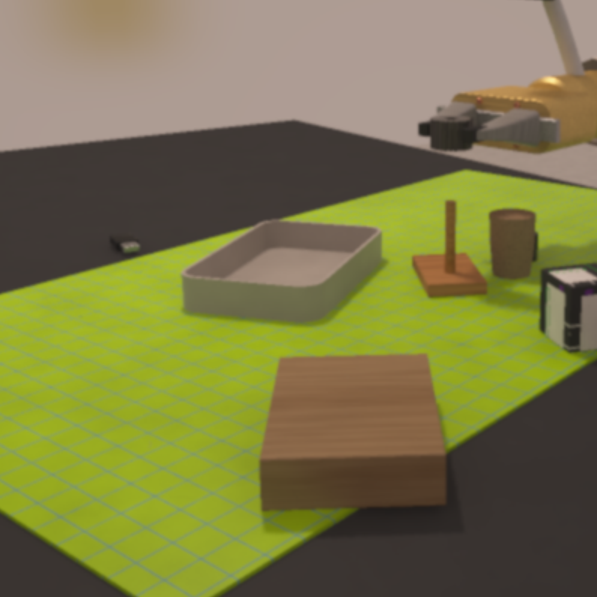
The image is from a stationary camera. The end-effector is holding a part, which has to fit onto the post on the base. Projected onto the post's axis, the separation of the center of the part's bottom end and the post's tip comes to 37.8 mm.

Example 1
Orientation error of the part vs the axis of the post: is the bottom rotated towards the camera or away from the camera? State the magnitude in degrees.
towards, 0.3°
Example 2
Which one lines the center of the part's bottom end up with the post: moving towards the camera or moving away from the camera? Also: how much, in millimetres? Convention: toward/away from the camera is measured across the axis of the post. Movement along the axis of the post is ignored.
Can't tell exactly from this view: somewhere between 8.0 mm towards and 11.0 mm away. A closer look or another angle would help.
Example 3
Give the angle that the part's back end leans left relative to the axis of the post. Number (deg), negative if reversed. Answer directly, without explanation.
-0.2
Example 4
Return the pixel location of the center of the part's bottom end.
(451, 147)
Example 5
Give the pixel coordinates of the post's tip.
(450, 201)
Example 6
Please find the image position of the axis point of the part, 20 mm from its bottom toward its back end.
(451, 119)
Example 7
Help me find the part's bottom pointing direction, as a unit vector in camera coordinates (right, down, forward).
[0.00, 0.98, 0.22]
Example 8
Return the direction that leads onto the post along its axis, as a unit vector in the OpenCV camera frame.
[0.00, 0.98, 0.22]
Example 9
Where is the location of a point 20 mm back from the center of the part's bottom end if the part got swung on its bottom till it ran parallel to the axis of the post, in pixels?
(451, 119)
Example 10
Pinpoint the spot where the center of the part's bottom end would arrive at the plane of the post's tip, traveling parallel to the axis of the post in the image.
(450, 201)
